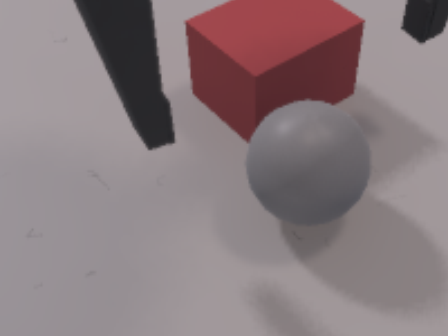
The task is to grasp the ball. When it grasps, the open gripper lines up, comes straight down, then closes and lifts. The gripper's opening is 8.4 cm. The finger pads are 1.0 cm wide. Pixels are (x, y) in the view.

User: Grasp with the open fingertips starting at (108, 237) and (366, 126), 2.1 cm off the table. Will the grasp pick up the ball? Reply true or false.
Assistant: true
